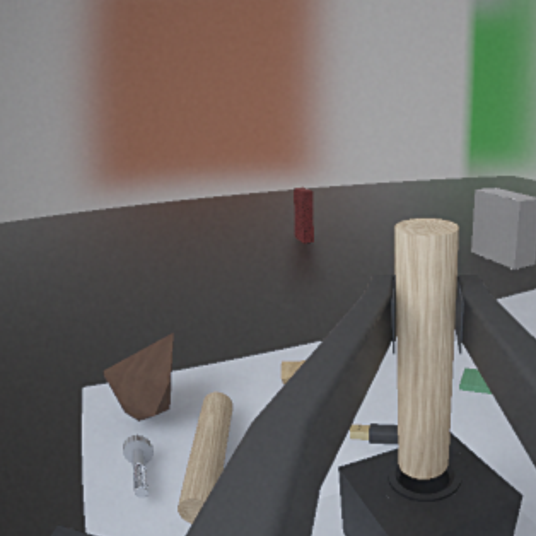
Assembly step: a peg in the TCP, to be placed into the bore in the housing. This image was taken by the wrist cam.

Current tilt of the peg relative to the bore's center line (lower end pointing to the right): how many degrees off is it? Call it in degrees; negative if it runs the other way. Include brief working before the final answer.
Lower end at (423, 461)
50 mm back along its center line: (425, 362)
If it were straight, that would be at (429, 359)
The difference has a component of 3.9 px to the left
At about 2.71 px/mm, that's 3.9 / 2.71 = 1.4 mm
Its tail end leans asin(1.4 / 50) = 2° that way, so its lower end points to the right
Final answer: +2

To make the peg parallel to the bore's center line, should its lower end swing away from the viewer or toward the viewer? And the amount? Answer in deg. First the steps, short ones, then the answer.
Lower end at (423, 461)
50 mm back along its center line: (425, 362)
If it were straight, that would be at (429, 359)
The difference has a component of 2.9 px toward the viewer
At about 1.3 px/mm, that's 2.9 / 1.3 = 2.2 mm
Its tail end leans asin(2.2 / 50) = 3° that way, so its lower end points away from the viewer
Final answer: 3 degrees toward

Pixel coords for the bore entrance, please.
(424, 474)

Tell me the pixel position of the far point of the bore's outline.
(425, 458)

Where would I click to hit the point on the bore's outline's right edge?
(449, 475)

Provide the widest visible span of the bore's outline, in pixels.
50

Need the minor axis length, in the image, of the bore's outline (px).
32

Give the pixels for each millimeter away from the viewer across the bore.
1.5

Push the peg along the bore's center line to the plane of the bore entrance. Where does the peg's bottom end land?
(422, 473)
